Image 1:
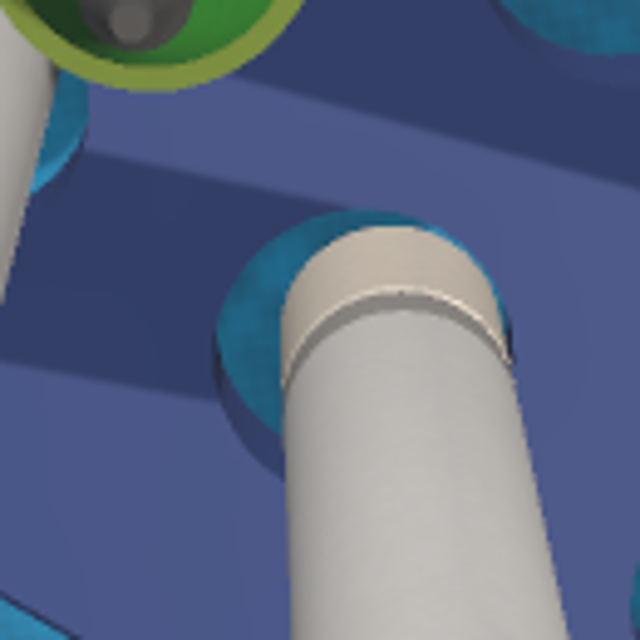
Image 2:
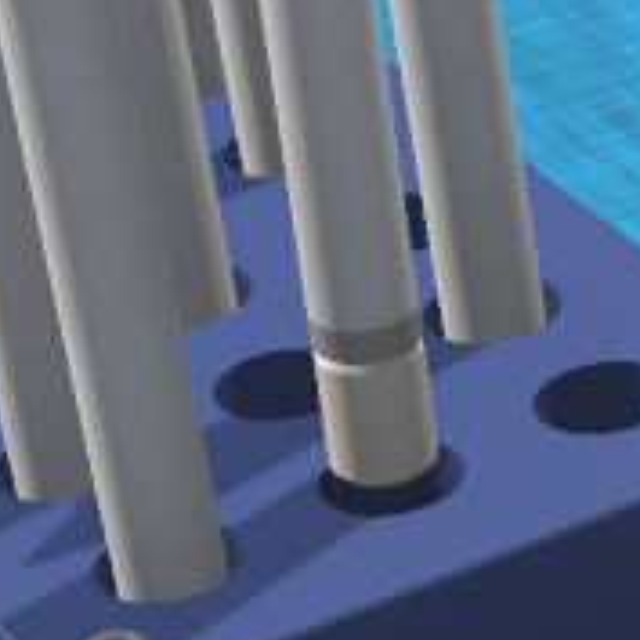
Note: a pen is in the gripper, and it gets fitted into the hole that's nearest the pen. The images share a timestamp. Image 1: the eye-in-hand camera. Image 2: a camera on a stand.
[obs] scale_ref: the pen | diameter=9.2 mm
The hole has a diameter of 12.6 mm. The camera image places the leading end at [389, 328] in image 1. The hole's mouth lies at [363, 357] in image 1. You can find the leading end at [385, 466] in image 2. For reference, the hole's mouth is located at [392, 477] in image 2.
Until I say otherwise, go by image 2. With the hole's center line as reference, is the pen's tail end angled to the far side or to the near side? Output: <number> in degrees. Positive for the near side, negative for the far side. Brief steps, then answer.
If it were straight, the pen would be seen about 60° from end-on
It's seen about 59° from end-on
Its tail end leans 60 - 59 = 1° to the near side, so its leading end points to the far side
Final answer: 1

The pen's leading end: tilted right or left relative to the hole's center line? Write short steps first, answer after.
Leading end at [385, 466]
30 mm back along its center line: [340, 155]
If it were straight, that would be at [330, 155]
The difference has a component of 10.1 px right
At about 12.39 px/mm, that's 10.1 / 12.39 = 0.8 mm
Its tail end leans asin(0.8 / 30) = 2° that way, so its leading end points left
Final answer: Left

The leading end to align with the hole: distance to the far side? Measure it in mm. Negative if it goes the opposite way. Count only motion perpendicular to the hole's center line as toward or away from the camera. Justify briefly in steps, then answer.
Image 2: leading end at [385, 466], hole at [392, 477]
Image 1: leading end at [389, 328], hole at [363, 357]
Let g be the gap along the axis, d the offset away from image 2's camera, and s the offset to the right in image 2
s ≈ -0.4 mm
In image 2 it looks 1.0 mm out along the axis: 0.86 g + 0.5 d = 1.0
In image 1 it looks 1.2 mm across the axis (right is positive): 0.85 d + 0.53 s = 1.2
Solving: g = 0.2 mm, d = 1.7 mm
Final answer: -1.7

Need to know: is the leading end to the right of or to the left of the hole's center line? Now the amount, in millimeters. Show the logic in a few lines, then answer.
Leading end at [385, 466], hole at [392, 477]
Gap along the axis ≈ 0.3 mm
Pushed straight in, it lands at [386, 468]
Its miss has a component of 4.7 px left
Scale that way ≈ 11.92 px/mm
Offset = 4.7 / 11.92 = 0.4 mm
Final answer: Left, 0.4 mm
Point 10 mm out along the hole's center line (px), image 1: [367, 411]
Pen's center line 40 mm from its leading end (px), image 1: [424, 607]
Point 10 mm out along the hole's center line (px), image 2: [374, 376]
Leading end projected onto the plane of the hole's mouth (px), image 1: [389, 326]
